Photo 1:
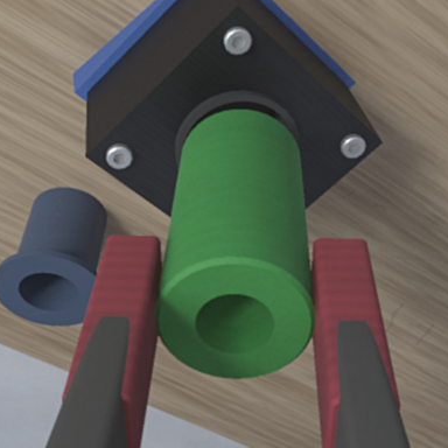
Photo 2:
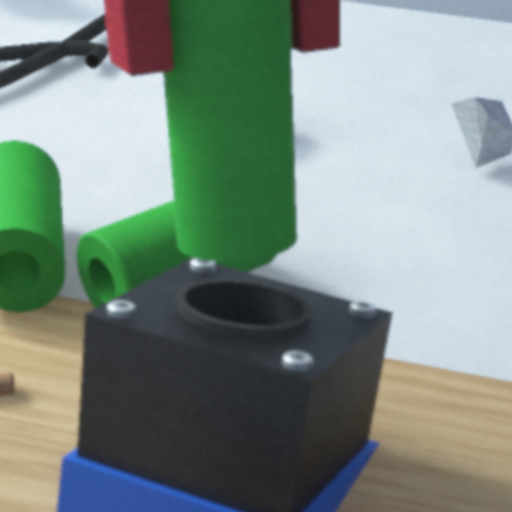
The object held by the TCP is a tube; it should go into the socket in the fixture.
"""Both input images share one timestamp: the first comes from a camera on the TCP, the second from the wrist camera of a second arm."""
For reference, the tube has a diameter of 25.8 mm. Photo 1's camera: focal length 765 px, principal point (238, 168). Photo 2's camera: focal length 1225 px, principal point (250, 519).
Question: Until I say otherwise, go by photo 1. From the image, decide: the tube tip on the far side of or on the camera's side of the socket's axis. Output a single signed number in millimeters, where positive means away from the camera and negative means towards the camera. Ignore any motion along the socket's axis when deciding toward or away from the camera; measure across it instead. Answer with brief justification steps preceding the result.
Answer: Photo 1: tip at (240, 162), socket at (238, 151)
Photo 2: tip at (237, 240), socket at (244, 302)
Let g be the gap along the axis, d the offset away from photo 1's camera, and s the offset to the right in photo 1
s ≈ -0.3 mm
In photo 1 it looks 2.5 mm out along the axis: 0.53 g + 0.85 d = 2.5
In photo 2 it looks 12.9 mm out along the axis: 0.94 g - 0.27 d + 0.21 s = 12.9
Solving: g = 12.4 mm, d = -4.8 mm
Answer: -4.8
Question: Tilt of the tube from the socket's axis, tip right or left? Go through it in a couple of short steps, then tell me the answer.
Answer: Tip at (240, 162)
50 mm back along its center line: (234, 320)
If it were straight, that would be at (289, 323)
The difference has a component of 51.3 px left
At about 6.21 px/mm, that's 51.3 / 6.21 = 8.3 mm
Its back end leans asin(8.3 / 50) = 10° that way, so its tip points right
Answer: Right
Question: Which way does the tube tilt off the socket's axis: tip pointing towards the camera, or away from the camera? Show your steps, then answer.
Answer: Tip at (240, 162)
50 mm back along its center line: (234, 320)
If it were straight, that would be at (289, 323)
The difference has a component of 15.2 px towards the camera
At about 4.51 px/mm, that's 15.2 / 4.51 = 3.4 mm
Its back end leans asin(3.4 / 50) = 4° that way, so its tip points away from the camera
Answer: Away
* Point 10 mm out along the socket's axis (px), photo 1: (245, 174)
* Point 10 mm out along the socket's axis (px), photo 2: (250, 258)
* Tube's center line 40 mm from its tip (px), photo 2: (225, 44)
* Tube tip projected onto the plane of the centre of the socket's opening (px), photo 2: (230, 295)
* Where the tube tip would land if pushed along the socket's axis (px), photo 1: (232, 134)
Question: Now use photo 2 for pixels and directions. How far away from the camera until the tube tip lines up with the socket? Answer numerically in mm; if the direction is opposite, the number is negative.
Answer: -3.6
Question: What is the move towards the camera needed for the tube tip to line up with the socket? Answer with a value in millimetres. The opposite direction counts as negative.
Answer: +3.6
